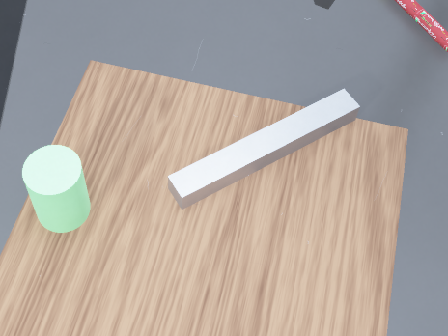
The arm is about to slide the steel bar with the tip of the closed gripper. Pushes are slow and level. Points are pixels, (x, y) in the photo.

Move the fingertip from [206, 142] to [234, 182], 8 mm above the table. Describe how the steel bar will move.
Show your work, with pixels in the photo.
In the photo, it goes mostly down.
The center of mass is at [266, 146].
The push's line passes left of the center of mass.
Pushing down, left of the center of mass, turns it counterclockwise.
Answer: It slides, and turns counterclockwise by about 20° (seen from above).
